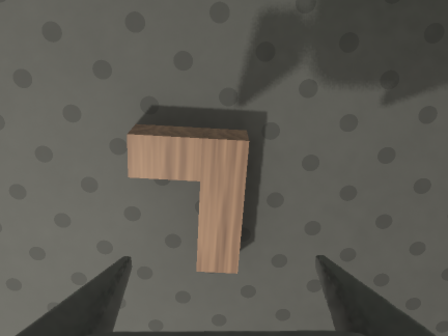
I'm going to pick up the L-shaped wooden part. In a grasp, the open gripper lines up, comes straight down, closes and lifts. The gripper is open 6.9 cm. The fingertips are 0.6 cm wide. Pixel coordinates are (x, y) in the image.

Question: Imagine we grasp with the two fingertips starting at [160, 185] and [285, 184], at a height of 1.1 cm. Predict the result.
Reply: It's held firmly, and lifts cleanly.
